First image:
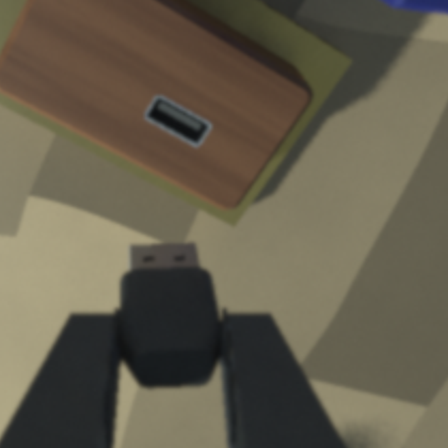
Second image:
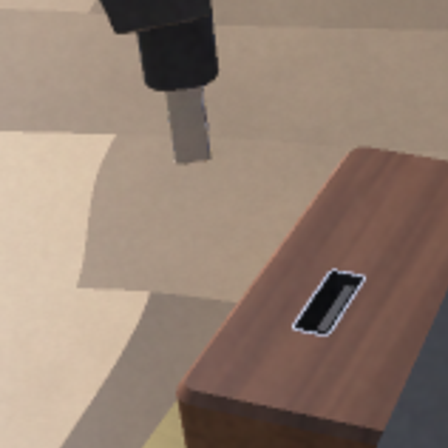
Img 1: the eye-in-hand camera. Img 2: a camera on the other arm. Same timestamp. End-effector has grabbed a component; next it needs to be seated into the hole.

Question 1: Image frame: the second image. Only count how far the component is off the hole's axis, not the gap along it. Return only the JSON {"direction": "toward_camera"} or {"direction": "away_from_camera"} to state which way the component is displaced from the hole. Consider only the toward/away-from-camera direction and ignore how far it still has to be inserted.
{"direction": "away_from_camera"}

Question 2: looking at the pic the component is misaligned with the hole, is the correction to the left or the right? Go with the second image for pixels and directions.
to the right

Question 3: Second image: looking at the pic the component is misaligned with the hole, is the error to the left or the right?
to the left

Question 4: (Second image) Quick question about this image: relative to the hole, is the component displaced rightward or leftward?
It's displaced leftward.

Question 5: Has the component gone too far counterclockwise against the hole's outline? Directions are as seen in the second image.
Yes

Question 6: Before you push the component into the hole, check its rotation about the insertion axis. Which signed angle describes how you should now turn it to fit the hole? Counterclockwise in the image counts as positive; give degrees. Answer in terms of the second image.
-31°

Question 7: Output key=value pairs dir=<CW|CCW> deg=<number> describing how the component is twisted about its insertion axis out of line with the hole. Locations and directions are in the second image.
dir=CCW deg=31
